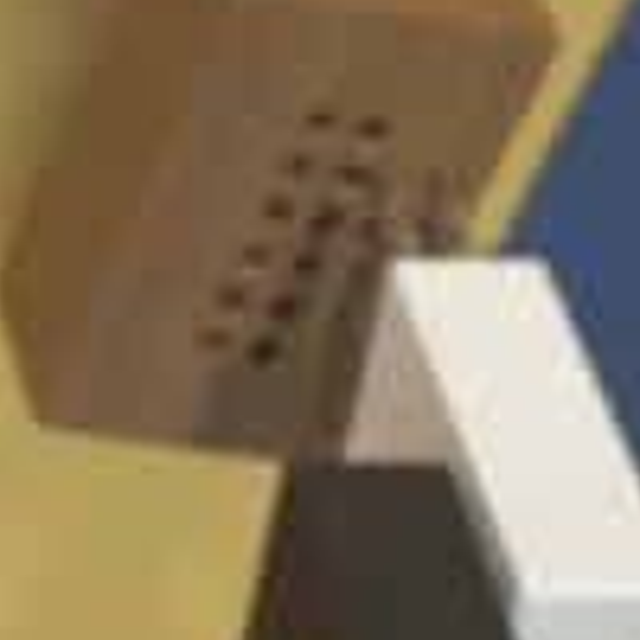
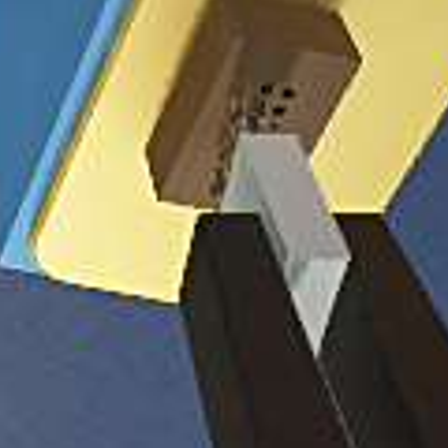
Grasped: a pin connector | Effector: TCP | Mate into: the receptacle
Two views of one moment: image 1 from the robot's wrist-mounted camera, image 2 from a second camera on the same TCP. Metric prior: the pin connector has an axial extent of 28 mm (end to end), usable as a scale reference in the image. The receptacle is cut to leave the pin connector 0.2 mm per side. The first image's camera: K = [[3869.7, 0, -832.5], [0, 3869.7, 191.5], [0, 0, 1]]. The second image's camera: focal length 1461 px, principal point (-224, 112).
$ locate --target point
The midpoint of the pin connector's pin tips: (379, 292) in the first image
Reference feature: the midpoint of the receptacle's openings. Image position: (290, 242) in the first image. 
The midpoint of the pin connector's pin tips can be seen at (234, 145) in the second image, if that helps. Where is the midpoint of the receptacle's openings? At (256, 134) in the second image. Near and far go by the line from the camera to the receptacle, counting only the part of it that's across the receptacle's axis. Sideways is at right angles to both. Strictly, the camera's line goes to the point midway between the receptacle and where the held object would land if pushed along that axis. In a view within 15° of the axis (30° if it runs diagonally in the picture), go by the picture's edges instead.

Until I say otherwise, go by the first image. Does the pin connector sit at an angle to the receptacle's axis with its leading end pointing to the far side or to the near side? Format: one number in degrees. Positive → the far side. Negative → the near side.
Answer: 1
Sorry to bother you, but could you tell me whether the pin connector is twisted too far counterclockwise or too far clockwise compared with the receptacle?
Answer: Counterclockwise
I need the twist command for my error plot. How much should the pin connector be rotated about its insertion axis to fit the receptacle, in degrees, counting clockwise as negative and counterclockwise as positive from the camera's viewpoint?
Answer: -12°
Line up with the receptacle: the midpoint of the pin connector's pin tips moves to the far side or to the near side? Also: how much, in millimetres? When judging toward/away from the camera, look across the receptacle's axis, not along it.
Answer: Near side, 2.0 mm
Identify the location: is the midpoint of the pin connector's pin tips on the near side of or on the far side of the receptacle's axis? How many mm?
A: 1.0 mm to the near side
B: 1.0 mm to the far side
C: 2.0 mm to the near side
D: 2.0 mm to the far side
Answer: D
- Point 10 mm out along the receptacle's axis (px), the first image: (353, 387)
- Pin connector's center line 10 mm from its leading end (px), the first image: (438, 441)
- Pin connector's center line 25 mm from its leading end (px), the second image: (294, 296)
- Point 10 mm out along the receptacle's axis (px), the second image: (275, 188)
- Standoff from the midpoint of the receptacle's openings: 3.0 mm
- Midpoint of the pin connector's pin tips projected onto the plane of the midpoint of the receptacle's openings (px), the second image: (229, 129)
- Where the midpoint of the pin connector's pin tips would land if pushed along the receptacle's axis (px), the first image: (360, 250)
